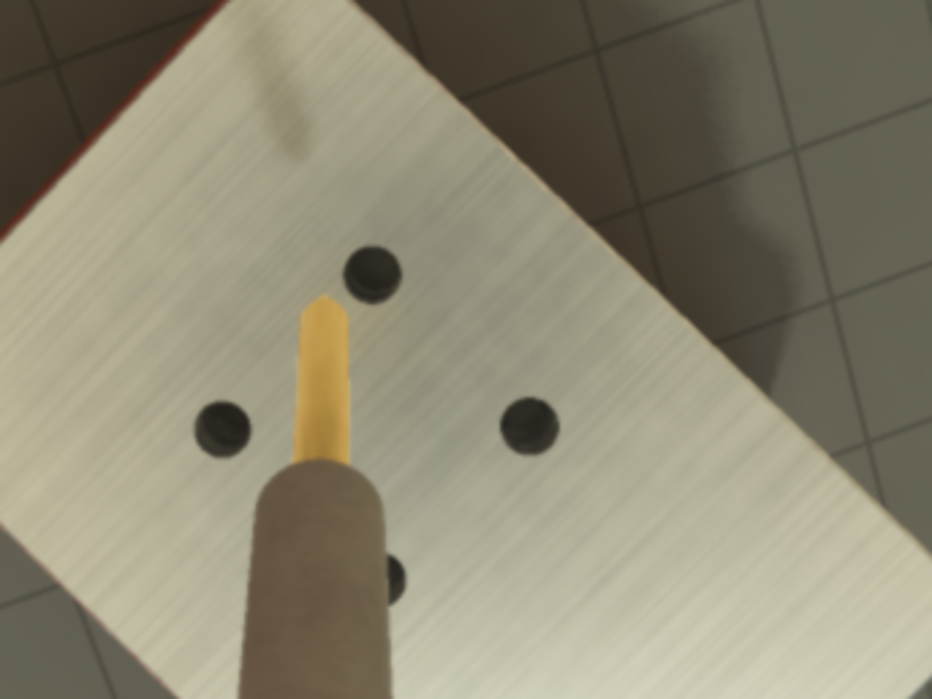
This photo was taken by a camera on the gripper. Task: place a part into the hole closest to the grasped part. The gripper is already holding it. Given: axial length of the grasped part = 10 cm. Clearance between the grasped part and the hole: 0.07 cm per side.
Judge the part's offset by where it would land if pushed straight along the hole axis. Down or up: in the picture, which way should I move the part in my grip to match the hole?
up
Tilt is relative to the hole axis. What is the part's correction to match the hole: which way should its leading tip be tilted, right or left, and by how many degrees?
Right, 1.7 degrees
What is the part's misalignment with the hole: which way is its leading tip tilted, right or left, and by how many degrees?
Left, 1.7 degrees
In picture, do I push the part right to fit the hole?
Yes
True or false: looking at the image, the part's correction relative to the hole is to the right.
True
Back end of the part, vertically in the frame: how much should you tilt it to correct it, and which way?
16.4°, up
